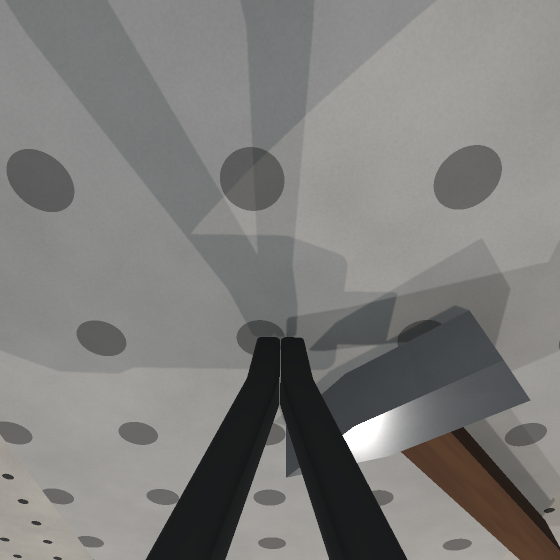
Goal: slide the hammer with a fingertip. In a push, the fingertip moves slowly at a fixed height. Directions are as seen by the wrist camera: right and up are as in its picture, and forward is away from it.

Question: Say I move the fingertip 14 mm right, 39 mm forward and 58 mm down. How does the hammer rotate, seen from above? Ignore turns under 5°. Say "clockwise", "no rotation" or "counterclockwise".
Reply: counterclockwise
